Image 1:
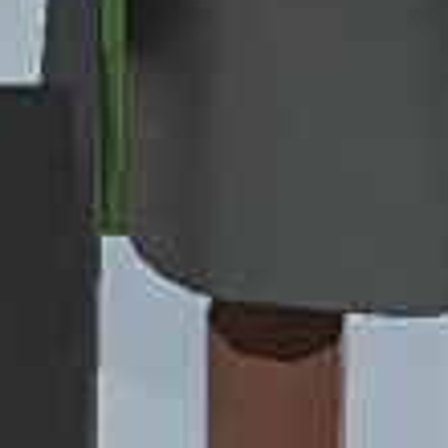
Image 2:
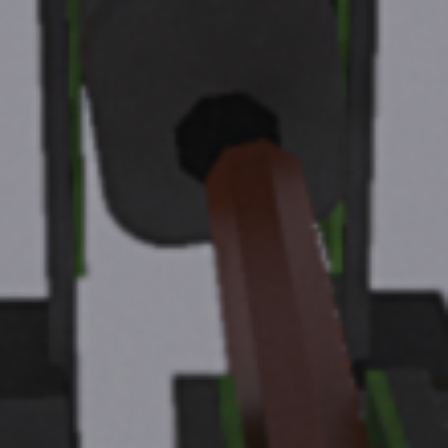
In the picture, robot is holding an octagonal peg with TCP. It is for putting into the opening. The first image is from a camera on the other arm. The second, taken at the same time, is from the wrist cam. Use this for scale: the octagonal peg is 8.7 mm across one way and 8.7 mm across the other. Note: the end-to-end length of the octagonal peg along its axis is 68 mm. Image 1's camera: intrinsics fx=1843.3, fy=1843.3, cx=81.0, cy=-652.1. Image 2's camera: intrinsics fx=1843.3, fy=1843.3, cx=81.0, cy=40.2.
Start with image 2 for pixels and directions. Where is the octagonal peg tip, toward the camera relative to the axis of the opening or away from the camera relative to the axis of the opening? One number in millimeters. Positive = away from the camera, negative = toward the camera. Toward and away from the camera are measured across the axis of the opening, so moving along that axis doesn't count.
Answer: 2

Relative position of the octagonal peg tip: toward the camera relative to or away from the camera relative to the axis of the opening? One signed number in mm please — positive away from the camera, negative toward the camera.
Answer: 2

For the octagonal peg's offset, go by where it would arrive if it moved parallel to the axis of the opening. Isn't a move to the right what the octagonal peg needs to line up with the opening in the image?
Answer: No

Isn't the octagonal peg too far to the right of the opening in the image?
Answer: Yes
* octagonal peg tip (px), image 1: (276, 310)
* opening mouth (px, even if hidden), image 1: (308, 202)
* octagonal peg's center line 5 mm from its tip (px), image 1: (276, 376)
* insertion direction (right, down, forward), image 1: [-0.01, -0.98, -0.21]
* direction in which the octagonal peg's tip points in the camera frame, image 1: [-0.02, -0.98, -0.21]
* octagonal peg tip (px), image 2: (256, 187)
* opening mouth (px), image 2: (228, 142)
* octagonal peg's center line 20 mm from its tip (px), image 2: (275, 290)
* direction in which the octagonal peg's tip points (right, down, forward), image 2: [0.02, -0.34, 0.94]
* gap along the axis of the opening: 7 mm
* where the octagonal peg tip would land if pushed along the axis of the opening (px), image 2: (249, 157)
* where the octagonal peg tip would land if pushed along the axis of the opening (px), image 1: (278, 219)

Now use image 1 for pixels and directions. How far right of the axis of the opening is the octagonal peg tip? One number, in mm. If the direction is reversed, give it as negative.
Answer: -2

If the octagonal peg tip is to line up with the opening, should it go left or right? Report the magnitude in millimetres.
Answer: 2 mm right
